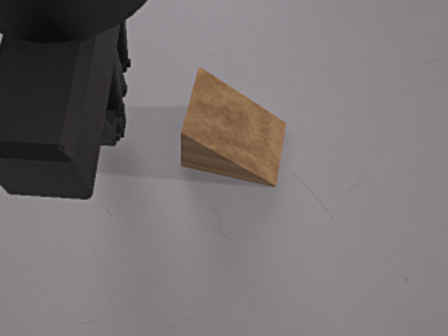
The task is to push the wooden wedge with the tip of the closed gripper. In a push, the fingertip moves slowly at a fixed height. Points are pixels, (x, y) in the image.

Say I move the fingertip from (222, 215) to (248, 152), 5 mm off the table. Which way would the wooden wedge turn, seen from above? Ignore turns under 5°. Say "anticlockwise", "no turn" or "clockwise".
anticlockwise
